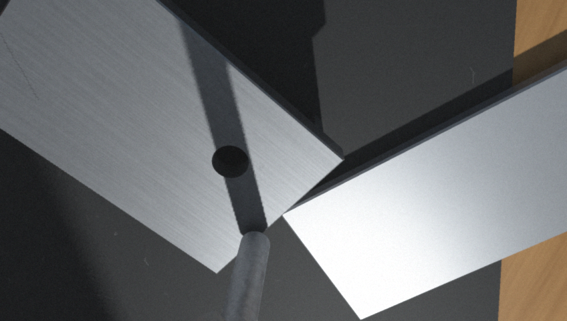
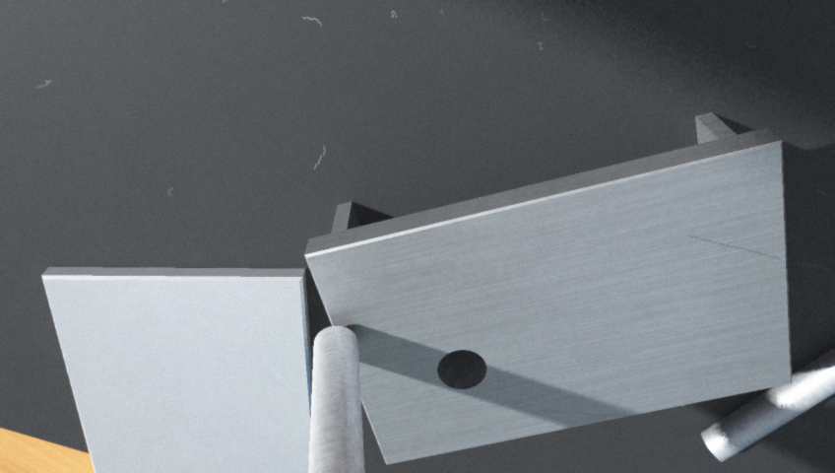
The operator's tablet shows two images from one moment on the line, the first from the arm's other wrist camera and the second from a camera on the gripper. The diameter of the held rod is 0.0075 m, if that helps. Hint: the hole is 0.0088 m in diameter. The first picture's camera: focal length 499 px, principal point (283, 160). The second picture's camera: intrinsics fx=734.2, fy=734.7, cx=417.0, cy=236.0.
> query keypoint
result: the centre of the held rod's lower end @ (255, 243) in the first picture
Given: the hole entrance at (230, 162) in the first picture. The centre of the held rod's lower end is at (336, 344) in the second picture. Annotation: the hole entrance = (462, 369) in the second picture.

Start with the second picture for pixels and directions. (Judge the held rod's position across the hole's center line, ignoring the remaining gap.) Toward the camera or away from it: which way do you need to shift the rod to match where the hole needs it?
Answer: Away
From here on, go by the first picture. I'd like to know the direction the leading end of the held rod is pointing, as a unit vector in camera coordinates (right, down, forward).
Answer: [0.07, -0.41, 0.91]
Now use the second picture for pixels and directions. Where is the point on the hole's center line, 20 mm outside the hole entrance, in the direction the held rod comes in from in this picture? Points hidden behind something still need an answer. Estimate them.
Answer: (469, 451)
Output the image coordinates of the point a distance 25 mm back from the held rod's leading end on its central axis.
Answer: (336, 448)
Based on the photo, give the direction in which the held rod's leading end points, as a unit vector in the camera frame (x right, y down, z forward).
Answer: [-0.10, -0.45, 0.88]
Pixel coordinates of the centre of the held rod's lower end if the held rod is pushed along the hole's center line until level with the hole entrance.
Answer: (337, 336)
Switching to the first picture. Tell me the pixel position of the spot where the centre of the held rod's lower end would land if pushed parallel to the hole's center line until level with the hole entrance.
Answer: (255, 238)
